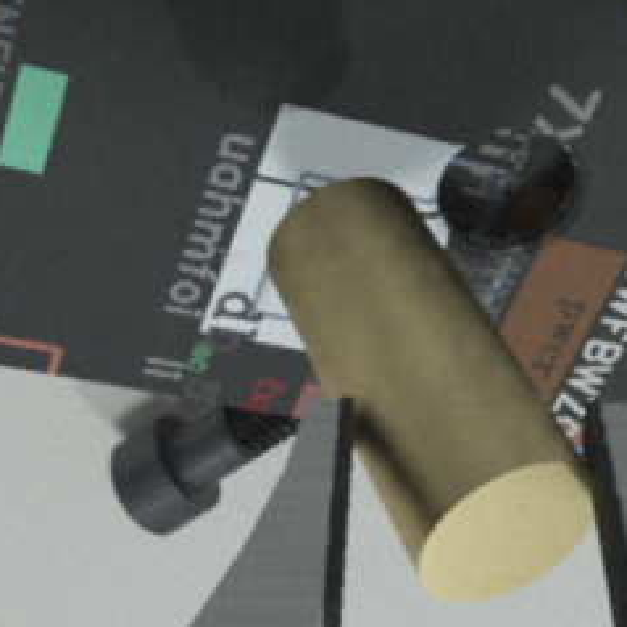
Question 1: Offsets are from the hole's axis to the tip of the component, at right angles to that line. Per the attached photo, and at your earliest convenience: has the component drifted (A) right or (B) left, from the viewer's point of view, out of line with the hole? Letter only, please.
B
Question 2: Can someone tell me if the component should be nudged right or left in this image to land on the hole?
It should be nudged right.
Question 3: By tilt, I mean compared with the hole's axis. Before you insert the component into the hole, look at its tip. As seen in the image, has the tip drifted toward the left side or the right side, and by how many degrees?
The left side, 13 degrees
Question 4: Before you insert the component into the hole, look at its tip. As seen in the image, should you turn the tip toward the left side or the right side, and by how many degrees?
The right side, 13 degrees
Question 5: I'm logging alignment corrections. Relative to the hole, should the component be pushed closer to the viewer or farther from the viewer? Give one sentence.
It should be pushed farther from the viewer.
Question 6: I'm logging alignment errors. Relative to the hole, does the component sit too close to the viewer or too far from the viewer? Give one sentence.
It sits too close to the viewer.
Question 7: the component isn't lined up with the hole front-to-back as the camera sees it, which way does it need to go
back, away from the camera
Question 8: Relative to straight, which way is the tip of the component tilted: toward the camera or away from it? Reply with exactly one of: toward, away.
toward
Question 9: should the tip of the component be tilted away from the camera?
yes
